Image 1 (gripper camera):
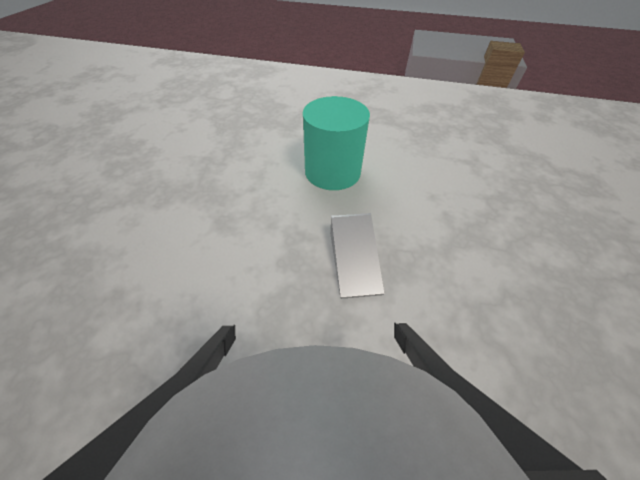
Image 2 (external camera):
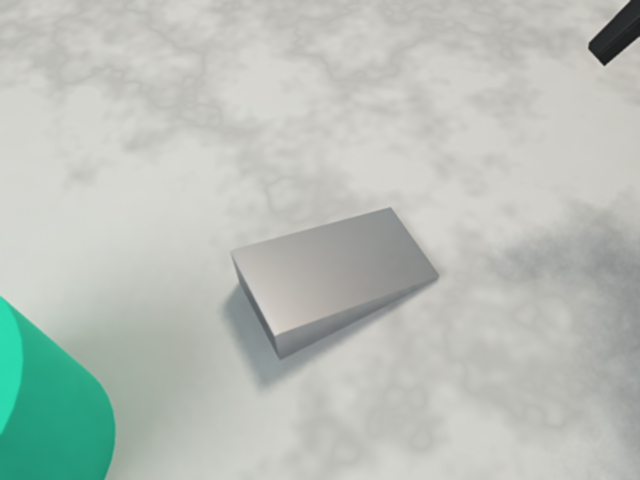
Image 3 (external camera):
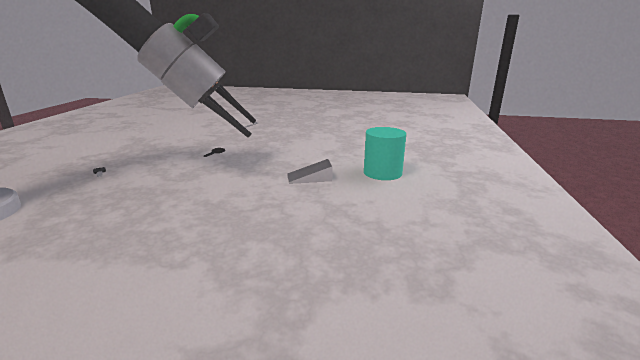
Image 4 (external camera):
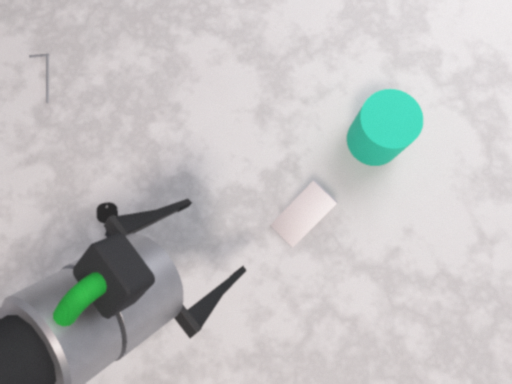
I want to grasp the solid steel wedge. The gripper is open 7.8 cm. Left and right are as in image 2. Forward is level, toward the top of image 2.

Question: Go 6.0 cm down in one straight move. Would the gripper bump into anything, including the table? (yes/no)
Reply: no
